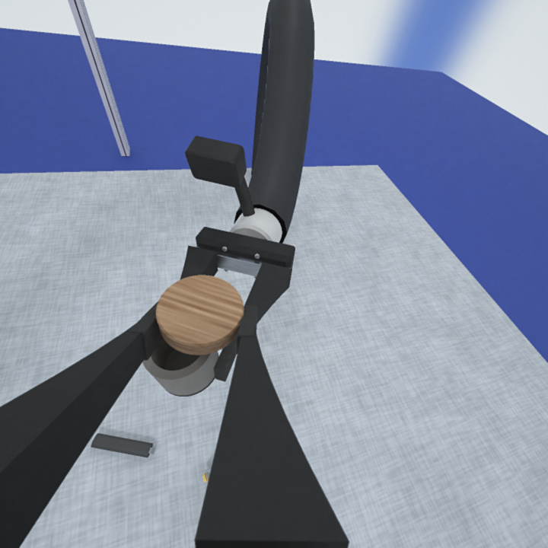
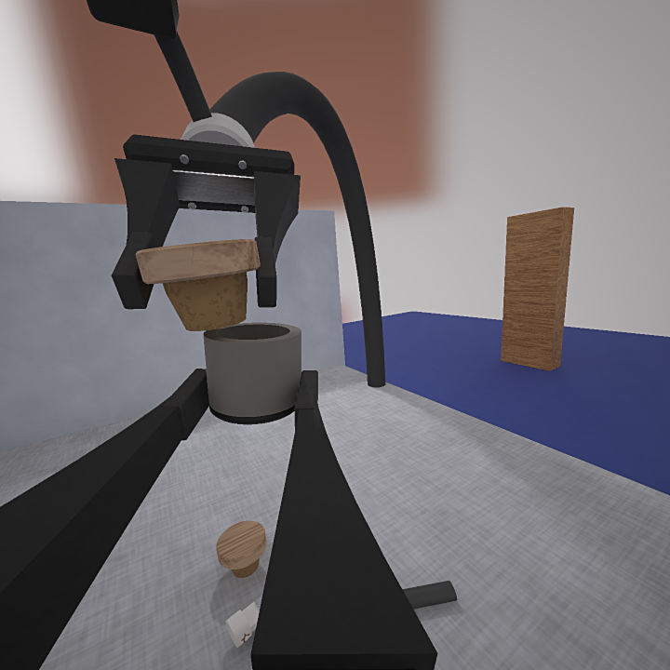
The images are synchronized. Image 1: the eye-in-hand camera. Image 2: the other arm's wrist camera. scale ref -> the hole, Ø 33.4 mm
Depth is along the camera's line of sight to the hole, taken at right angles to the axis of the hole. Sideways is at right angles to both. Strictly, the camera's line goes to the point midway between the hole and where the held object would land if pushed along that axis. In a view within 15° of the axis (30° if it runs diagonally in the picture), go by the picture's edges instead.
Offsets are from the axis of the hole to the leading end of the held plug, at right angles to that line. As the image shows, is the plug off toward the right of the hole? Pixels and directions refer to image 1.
Yes
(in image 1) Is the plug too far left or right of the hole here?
right
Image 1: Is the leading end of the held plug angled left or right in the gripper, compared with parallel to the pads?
Left
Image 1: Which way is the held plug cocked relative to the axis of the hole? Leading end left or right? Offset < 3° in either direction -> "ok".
Left
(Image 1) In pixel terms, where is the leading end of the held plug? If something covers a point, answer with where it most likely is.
(202, 334)
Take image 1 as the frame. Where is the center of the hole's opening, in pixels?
(178, 344)
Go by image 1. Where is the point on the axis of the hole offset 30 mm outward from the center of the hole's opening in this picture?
(164, 320)
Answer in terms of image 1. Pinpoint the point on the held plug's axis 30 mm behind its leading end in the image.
(201, 309)
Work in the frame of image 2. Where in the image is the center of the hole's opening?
(254, 331)
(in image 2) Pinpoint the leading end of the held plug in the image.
(216, 323)
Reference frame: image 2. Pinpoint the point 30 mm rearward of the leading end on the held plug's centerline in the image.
(200, 252)
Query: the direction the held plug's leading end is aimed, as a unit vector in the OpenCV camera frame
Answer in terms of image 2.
[0.11, 0.95, 0.29]
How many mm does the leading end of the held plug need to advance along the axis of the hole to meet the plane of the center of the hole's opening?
5.1 mm
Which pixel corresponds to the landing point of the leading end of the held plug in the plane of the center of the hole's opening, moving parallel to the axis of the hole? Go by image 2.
(217, 334)
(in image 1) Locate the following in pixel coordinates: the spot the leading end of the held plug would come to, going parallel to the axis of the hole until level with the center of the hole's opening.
(204, 338)
